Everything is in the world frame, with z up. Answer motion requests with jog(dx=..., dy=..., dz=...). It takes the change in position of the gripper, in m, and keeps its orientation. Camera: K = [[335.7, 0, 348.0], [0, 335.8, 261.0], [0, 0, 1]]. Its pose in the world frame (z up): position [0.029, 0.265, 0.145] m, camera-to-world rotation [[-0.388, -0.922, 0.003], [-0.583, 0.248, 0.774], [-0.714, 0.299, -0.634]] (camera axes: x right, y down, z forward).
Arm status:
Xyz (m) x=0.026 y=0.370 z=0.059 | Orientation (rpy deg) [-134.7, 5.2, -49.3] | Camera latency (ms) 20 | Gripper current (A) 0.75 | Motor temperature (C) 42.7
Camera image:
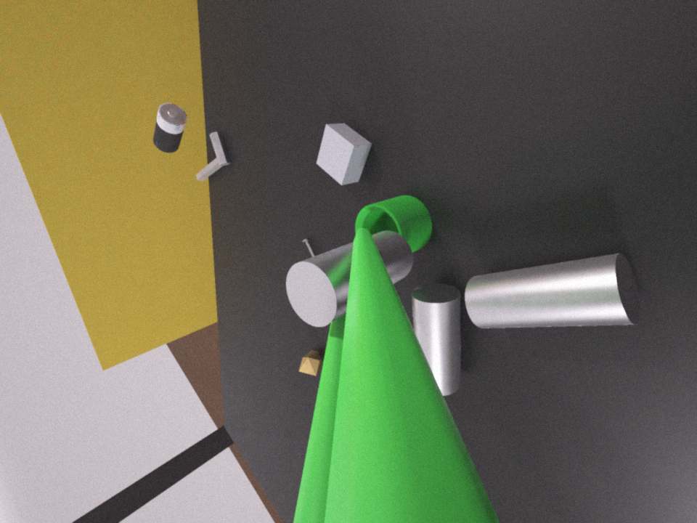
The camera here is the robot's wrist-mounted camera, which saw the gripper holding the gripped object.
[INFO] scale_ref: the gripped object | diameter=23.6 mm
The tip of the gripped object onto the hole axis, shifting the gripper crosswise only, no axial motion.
jog(dx=0.012, dy=0.010, dz=0.000)

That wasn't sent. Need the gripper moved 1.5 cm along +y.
jog(dx=0.000, dy=0.015, dz=0.000)
